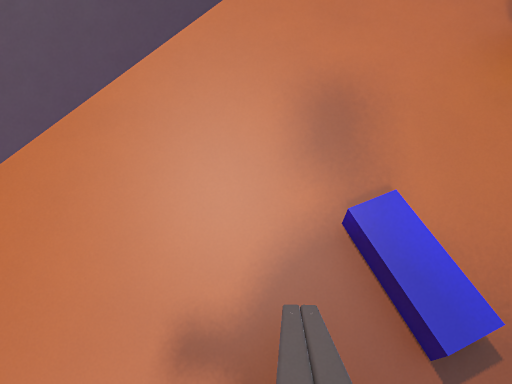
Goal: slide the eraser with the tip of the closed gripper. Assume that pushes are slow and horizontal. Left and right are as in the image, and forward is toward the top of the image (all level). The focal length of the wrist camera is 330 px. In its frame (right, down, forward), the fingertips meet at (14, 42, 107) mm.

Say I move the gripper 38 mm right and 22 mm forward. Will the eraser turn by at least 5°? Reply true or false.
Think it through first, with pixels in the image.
The push goes from (298, 321) to (401, 257).
In the image, it goes mostly right.
The center of mass is at (411, 266).
The push's line passes above the center of mass.
Pushing right, above the center of mass, turns it clockwise.
Answer: true

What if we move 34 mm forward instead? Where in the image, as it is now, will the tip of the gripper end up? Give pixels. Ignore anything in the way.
(292, 227)

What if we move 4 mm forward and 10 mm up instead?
(300, 299)
